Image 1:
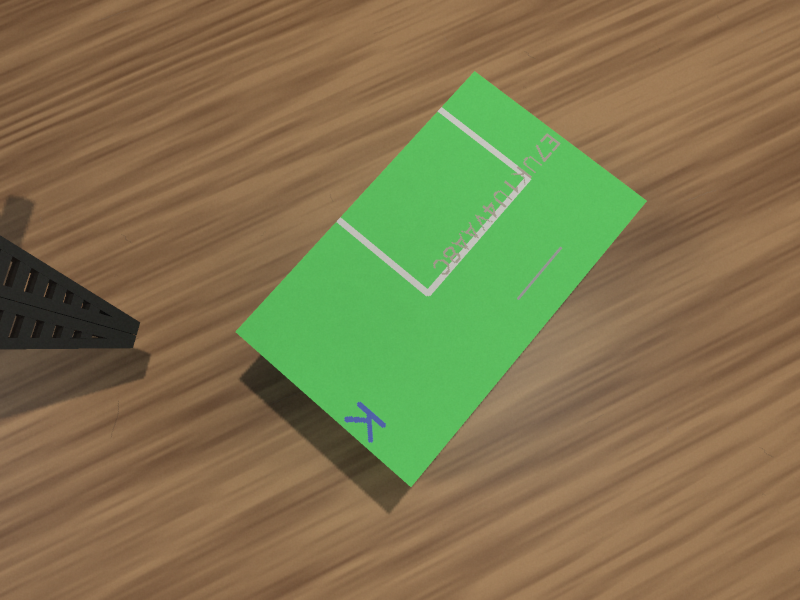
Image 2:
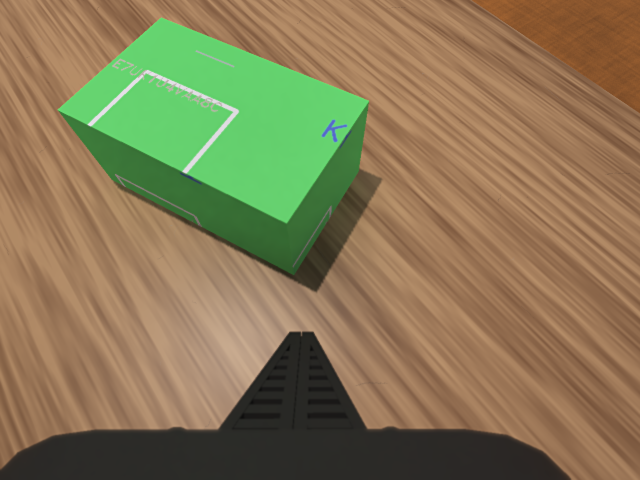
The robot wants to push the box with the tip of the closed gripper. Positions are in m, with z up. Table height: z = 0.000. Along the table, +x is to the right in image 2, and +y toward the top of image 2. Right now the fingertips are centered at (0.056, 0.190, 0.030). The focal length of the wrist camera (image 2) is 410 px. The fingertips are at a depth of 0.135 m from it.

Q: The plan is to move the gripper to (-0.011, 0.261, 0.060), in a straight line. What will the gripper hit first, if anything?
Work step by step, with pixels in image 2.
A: Path of the gripper's tip: (301, 338) to (106, 109)
Height above the table: 0.030 m to 0.060 m
Nothing is in the way.
Answer: Nothing

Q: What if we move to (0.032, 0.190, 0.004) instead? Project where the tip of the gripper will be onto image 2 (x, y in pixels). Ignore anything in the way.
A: (240, 354)

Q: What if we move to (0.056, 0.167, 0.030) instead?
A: (300, 414)
